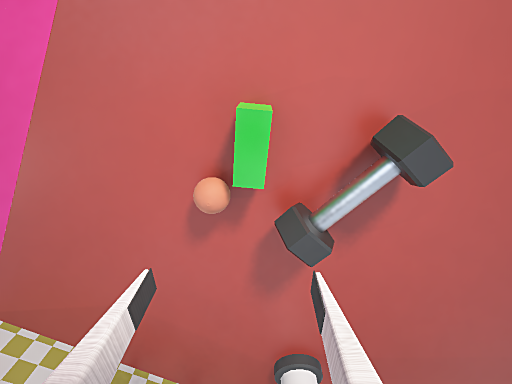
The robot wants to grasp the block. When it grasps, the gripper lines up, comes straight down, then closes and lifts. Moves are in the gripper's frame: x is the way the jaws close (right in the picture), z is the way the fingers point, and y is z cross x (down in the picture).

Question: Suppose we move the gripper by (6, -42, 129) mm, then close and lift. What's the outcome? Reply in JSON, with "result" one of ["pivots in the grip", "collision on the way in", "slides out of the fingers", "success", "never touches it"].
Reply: {"result": "success"}

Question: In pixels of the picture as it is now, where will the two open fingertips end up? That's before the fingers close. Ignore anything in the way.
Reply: (206, 144) and (297, 144)

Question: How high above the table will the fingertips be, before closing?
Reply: 33 mm

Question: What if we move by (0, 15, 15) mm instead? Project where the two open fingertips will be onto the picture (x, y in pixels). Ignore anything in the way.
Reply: (168, 277) and (304, 279)

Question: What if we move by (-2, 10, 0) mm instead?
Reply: (154, 291) and (306, 294)

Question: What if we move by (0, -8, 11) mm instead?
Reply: (159, 253) and (309, 255)

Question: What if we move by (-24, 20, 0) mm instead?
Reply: (121, 301) and (268, 304)

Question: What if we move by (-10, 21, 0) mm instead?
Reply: (145, 303) and (291, 306)

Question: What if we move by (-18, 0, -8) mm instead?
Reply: (115, 289) and (281, 292)

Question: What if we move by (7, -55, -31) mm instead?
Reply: (107, 233) and (368, 237)

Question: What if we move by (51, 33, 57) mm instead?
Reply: (249, 256) and (356, 257)
